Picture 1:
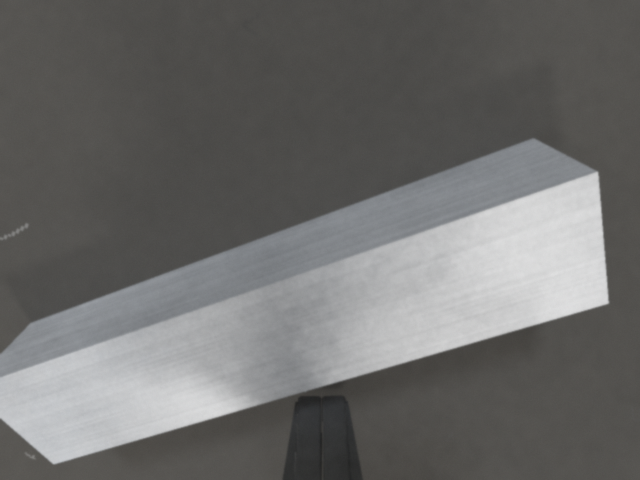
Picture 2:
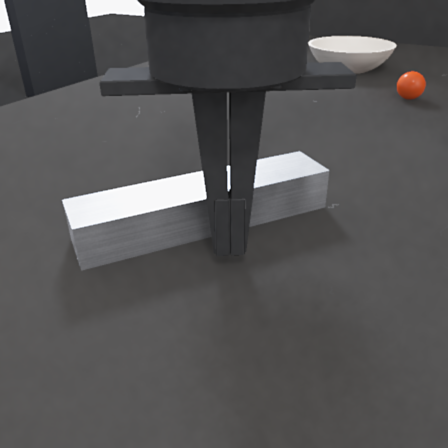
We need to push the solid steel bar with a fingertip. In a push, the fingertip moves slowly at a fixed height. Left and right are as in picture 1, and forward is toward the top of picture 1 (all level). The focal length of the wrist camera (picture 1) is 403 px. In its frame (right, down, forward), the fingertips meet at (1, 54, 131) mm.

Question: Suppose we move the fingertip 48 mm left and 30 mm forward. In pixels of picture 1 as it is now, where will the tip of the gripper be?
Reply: (155, 337)

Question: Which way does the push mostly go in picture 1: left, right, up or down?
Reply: left

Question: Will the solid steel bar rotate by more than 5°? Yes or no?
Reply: Yes

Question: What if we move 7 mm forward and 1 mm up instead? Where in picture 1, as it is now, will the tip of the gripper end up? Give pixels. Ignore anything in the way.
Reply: (321, 395)

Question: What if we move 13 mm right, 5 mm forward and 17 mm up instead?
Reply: (370, 447)
